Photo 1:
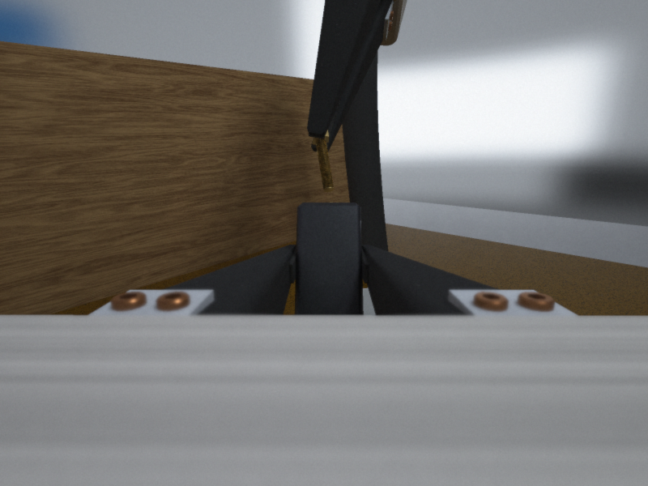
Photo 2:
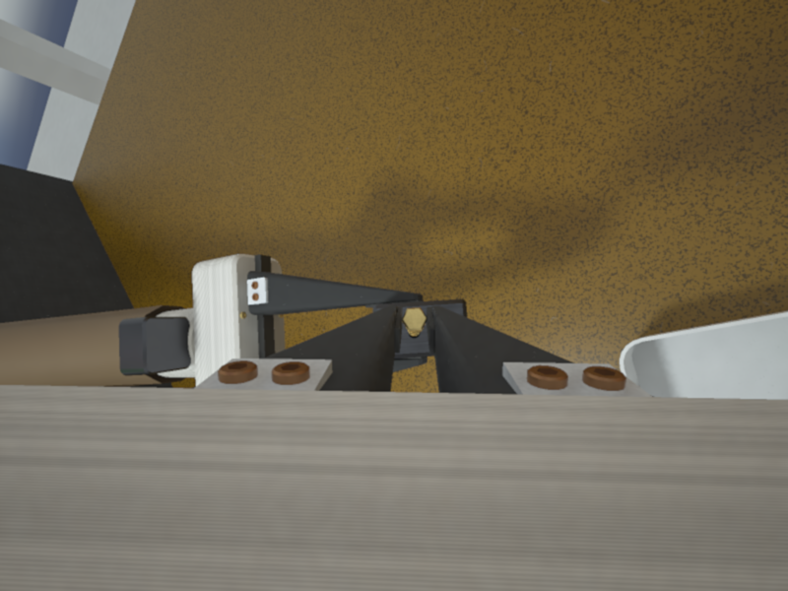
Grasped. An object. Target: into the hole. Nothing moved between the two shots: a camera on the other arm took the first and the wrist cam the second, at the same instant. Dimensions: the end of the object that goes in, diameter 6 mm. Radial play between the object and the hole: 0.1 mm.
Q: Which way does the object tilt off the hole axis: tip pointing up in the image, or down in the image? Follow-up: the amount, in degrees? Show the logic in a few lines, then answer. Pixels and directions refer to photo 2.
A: Tip at [414, 330]
30 mm back along its center line: [414, 320]
If it were straight, that would be at [414, 331]
The difference has a component of 10.7 px up in the image
At about 2.36 px/mm, that's 10.7 / 2.36 = 4.5 mm
Its back end leans asin(4.5 / 30) = 9° that way, so its tip points down in the image
=> down, 9°
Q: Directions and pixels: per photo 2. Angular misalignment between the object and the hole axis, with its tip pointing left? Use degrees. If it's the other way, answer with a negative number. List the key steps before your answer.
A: Tip at [414, 330]
30 mm back along its center line: [414, 320]
If it were straight, that would be at [414, 331]
The difference has a component of 0.4 px right
At about 2.36 px/mm, that's 0.4 / 2.36 = 0.2 mm
Its back end leans asin(0.2 / 30) = 0° that way
=> 0
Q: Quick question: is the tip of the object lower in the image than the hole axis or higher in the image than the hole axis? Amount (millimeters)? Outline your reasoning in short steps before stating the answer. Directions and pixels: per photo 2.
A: Tip at [414, 330], hole at [414, 332]
Gap along the axis ≈ 14.6 mm
Pushed straight in, it lands at [414, 329]
Its miss has a component of 2.7 px up in the image
Scale that way ≈ 1.89 px/mm
Offset = 2.7 / 1.89 = 1.4 mm
=> higher, 1.4 mm
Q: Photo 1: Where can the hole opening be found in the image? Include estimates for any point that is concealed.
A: [331, 215]
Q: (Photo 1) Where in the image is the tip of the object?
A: [328, 190]
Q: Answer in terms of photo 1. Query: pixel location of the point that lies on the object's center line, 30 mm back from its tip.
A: [320, 140]
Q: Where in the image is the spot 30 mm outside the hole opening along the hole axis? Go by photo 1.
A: [331, 163]
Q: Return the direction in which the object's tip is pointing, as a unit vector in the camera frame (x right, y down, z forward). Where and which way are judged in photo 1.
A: [0.15, 0.95, -0.26]
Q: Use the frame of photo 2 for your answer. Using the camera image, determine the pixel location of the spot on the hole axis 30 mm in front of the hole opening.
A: [414, 333]
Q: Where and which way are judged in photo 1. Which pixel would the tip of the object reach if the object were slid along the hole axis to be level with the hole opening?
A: [328, 216]
